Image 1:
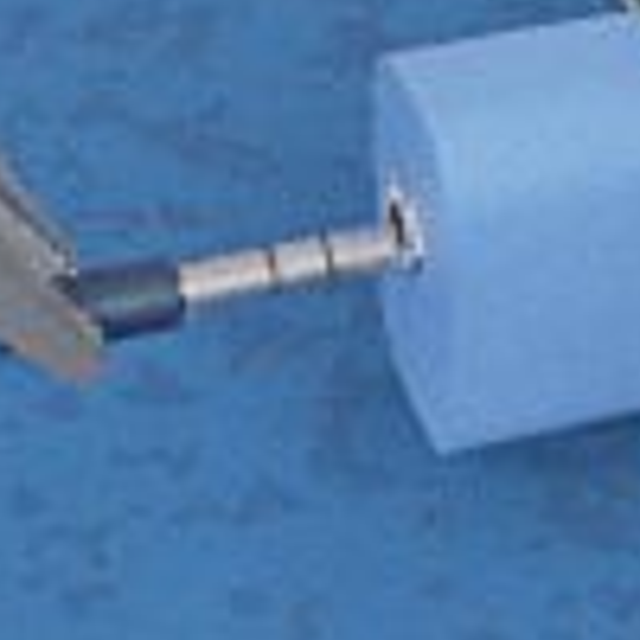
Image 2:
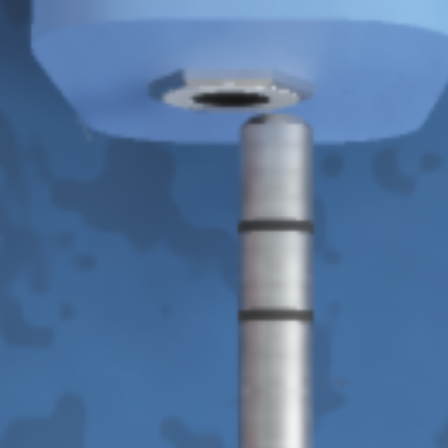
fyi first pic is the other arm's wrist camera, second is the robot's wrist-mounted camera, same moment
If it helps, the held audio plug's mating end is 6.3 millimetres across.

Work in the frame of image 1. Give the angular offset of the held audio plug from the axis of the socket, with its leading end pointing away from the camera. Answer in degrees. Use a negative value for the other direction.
0
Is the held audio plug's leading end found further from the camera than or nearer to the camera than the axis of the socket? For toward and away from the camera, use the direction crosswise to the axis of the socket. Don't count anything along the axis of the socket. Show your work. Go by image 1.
Image 1: leading end at [394, 245], socket at [398, 226]
Image 2: leading end at [276, 118], socket at [231, 98]
Let g be the gap along the axis, d the offset away from image 1's camera, and s the offset downward in image 1
s ≈ 2.4 mm
In image 1 it looks 1.0 mm out along the axis: 0.98 g + 0.22 d = 1.0
In image 2 it looks 3.9 mm across the axis (right is positive): -0.77 d + 0.64 s = 3.9
Solving: g = 1.7 mm, d = -3.1 mm
Answer: nearer
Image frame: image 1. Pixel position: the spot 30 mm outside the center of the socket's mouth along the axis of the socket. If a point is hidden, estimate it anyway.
[179, 271]
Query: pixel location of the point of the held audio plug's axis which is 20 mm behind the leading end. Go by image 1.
[247, 276]
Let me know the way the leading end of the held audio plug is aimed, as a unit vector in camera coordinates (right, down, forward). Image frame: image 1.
[0.96, -0.21, 0.20]
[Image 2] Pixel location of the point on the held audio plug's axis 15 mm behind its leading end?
[275, 293]
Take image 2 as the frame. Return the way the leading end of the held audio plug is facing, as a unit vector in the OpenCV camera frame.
[0.00, -1.00, 0.04]
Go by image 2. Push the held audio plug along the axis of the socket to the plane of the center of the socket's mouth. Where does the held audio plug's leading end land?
[276, 99]
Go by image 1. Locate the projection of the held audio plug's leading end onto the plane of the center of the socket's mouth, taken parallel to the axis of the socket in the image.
[406, 243]
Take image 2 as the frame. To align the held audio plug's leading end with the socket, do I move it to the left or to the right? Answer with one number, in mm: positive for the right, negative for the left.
-3.9
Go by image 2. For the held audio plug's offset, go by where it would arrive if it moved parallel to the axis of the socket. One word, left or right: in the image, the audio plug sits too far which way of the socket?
right
